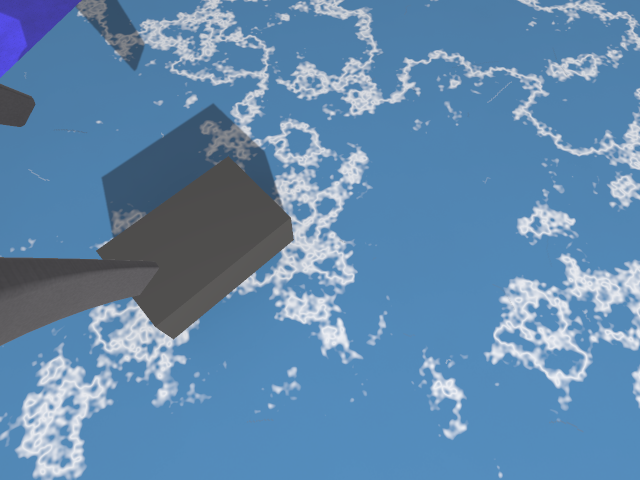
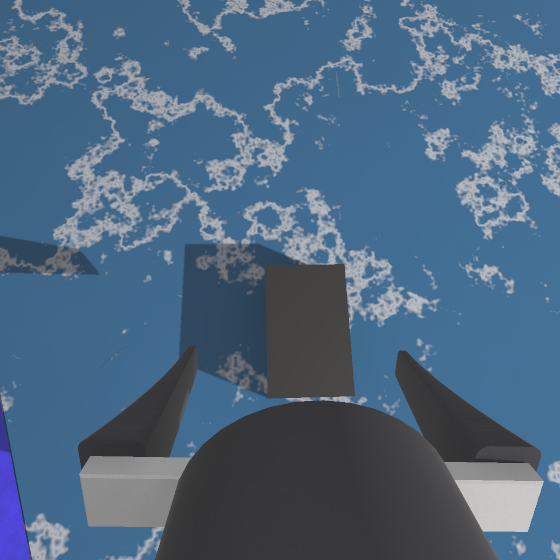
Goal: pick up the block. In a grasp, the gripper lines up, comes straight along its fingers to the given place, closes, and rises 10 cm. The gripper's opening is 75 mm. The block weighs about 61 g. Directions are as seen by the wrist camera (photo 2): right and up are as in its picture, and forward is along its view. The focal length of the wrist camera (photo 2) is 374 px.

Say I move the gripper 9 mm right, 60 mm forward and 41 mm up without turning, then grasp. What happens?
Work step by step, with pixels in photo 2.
Open fingertips: (238, 258) and (377, 262)
Their height above the table: 25 mm
Way in: clear.
The fingers overlap it by 1 mm from their tips.
They meet a corner or a slope.
That's too steep for friction to hold.
Answer: It slips out as the fingers close.

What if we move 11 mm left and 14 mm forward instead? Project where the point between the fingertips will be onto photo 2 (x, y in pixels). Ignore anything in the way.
(269, 352)

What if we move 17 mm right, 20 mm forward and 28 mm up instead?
(335, 285)
